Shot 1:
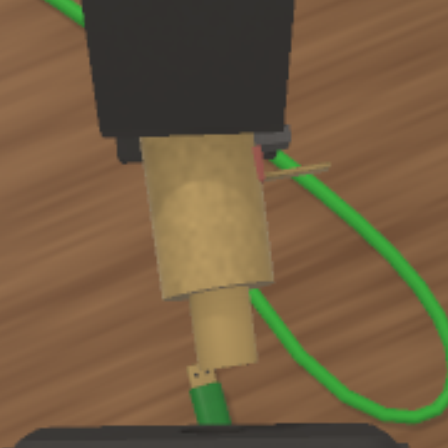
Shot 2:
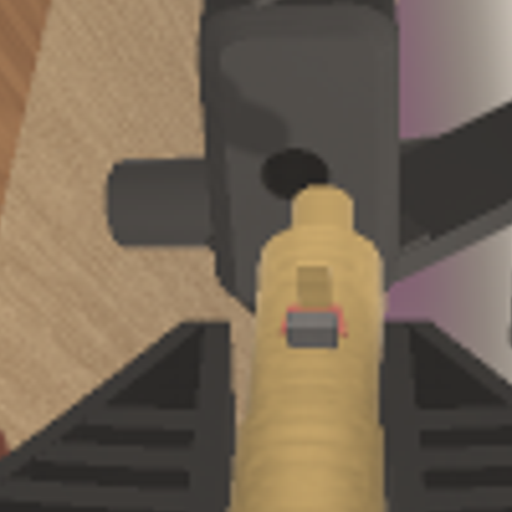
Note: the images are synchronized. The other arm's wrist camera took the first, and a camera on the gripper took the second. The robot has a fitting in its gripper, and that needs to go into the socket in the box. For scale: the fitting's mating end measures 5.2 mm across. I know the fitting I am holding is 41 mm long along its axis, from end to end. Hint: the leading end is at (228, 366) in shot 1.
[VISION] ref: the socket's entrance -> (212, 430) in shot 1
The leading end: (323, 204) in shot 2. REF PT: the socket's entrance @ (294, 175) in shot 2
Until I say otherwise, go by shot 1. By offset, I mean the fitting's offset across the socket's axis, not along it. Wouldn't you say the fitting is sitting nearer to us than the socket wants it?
Yes

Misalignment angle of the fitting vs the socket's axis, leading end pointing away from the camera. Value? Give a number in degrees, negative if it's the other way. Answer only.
-3

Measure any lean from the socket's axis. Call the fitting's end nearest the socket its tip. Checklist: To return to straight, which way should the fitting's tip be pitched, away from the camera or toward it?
The tip should be pitched 3° away from the camera.

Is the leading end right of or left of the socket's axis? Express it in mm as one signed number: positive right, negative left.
1.4

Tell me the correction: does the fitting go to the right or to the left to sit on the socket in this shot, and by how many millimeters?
To the left, 1.4 millimeters

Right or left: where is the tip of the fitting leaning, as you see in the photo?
right

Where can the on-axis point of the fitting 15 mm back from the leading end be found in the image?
(204, 185)

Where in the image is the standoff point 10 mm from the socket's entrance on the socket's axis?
(212, 315)

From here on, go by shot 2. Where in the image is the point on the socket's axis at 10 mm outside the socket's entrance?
(293, 251)

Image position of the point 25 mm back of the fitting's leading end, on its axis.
(310, 457)

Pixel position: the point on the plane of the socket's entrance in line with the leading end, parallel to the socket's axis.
(322, 163)

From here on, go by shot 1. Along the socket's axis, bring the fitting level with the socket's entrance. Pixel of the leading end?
(228, 432)
